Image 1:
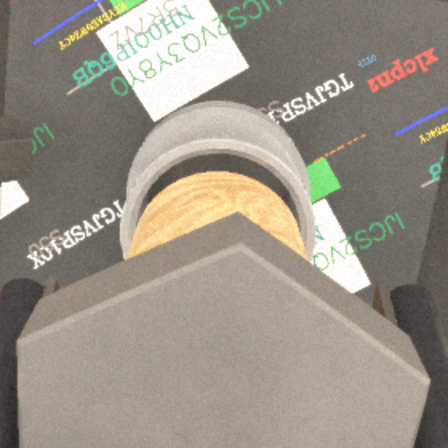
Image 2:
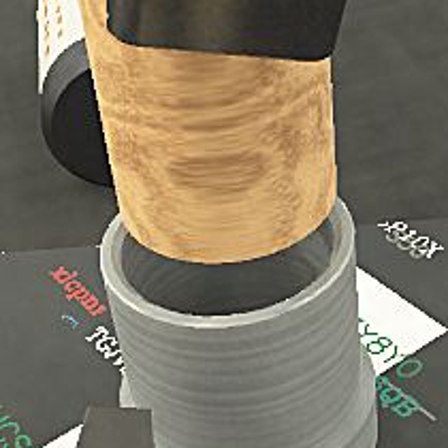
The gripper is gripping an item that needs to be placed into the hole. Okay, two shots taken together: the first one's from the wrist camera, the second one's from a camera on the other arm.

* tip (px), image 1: (217,254)
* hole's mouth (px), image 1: (218,235)
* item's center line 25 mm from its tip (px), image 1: (216,309)
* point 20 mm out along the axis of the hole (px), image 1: (217,272)
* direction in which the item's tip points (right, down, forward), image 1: [0.03, -0.50, 0.86]
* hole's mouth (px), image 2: (225,237)
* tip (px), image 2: (227,192)
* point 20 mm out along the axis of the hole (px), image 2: (208,115)
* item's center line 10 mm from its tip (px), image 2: (219,130)
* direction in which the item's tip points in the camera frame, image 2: [0.13, 0.77, 0.63]
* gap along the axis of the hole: 8 mm
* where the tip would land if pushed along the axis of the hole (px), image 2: (233,236)
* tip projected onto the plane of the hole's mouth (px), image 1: (217,241)

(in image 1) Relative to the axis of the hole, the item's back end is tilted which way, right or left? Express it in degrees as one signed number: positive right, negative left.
0

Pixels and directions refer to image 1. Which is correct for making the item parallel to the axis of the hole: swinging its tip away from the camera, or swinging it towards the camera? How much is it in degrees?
0°

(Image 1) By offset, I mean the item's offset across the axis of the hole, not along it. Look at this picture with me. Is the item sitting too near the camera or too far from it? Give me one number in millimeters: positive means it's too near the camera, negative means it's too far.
-1 mm

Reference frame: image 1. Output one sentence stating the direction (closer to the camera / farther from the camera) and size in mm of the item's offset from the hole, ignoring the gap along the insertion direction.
The item is 1 mm farther from the camera.
